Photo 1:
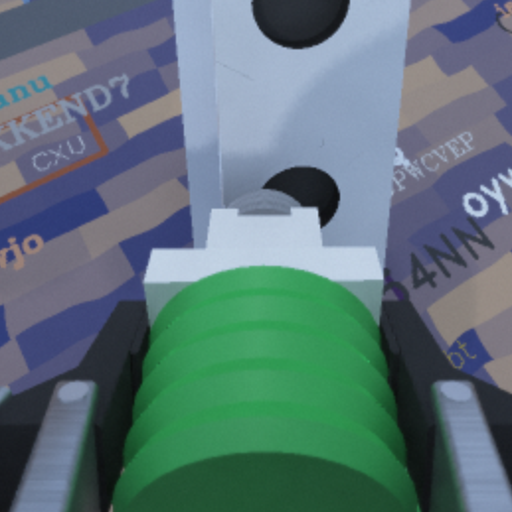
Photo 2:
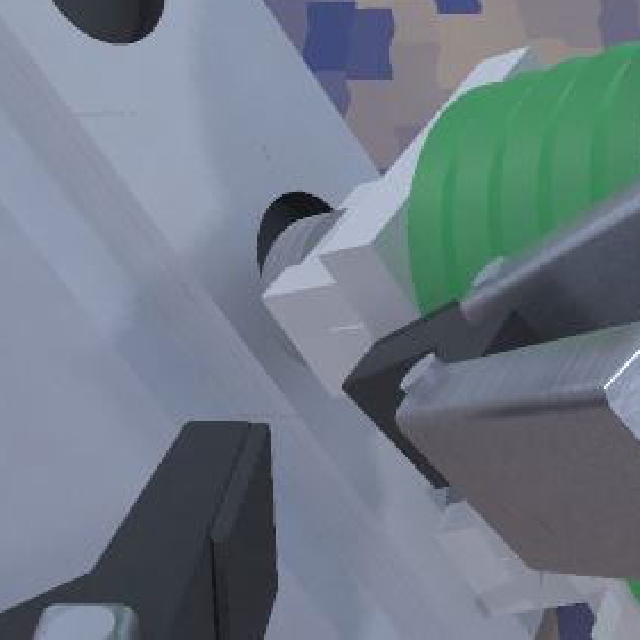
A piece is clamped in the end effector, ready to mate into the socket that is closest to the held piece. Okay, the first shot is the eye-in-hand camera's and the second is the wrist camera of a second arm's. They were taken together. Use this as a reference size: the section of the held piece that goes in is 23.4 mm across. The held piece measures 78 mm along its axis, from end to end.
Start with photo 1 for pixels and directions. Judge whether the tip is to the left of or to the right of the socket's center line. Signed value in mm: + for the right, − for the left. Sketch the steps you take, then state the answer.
Tip at (264, 223), socket at (298, 202)
Gap along the axis ≈ 8.1 mm
Pushed straight in, it lands at (260, 206)
Its miss has a component of 37.4 px to the left
Scale that way ≈ 3.53 px/mm
Offset = 37.4 / 3.53 = 10.6 mm
So: -10.6
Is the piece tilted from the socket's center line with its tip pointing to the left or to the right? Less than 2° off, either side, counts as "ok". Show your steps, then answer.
Tip at (264, 223)
50 mm back along its center line: (264, 381)
If it were straight, that would be at (302, 375)
The difference has a component of 37.8 px to the left
At about 5.19 px/mm, that's 37.8 / 5.19 = 7.3 mm
Its tail end leans asin(7.3 / 50) = 8° that way, so its tip points to the right
So: Right
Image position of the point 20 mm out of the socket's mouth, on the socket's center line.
(314, 246)
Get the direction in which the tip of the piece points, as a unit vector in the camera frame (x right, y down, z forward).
[0.00, -0.46, 0.89]
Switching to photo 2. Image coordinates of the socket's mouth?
(310, 262)
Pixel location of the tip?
(317, 293)
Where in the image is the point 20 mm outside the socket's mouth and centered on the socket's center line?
(402, 231)
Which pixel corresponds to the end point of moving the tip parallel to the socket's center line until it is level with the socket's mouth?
(280, 304)
